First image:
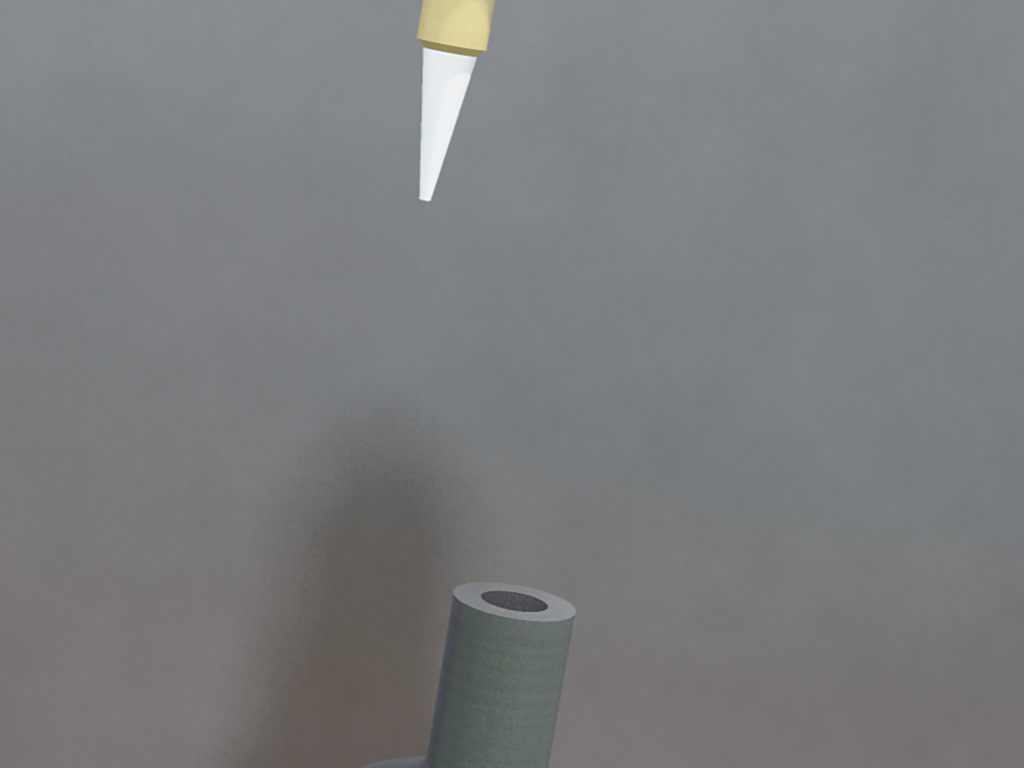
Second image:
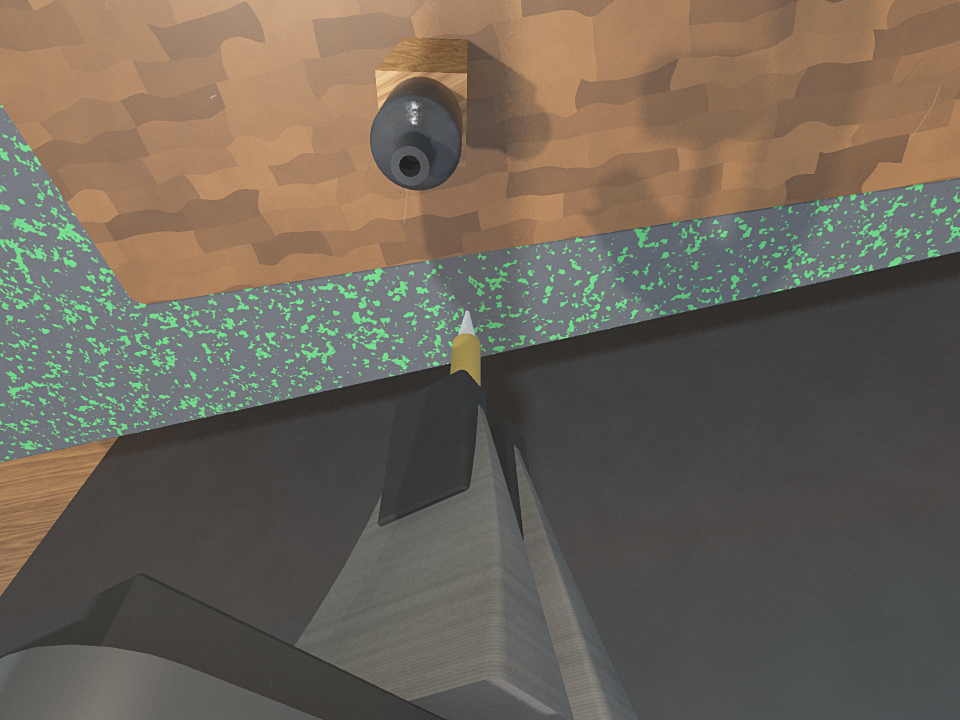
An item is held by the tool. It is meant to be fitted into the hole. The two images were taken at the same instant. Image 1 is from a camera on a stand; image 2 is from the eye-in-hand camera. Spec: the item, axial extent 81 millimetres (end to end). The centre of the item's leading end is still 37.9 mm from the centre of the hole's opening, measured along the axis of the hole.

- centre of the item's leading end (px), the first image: (424, 199)
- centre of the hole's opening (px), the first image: (514, 601)
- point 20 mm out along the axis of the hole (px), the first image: (545, 422)
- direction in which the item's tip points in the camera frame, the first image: [-0.18, 0.96, 0.19]
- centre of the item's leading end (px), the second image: (467, 312)
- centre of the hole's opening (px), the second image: (409, 166)
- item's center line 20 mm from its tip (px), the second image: (466, 346)
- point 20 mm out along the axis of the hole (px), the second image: (404, 185)
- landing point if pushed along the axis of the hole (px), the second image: (467, 260)
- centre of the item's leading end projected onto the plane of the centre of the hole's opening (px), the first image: (377, 498)

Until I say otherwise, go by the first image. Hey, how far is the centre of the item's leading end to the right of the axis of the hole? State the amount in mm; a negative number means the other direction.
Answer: -17.6

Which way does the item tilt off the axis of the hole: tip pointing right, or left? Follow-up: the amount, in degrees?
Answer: 1° left

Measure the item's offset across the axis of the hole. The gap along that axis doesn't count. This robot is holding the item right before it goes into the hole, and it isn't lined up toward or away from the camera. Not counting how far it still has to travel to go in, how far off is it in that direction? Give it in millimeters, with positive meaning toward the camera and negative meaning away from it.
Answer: -37.0 mm

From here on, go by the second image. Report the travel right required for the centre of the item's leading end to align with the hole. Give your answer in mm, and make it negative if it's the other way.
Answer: -24.8

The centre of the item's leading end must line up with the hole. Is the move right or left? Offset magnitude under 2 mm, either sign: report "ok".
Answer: left
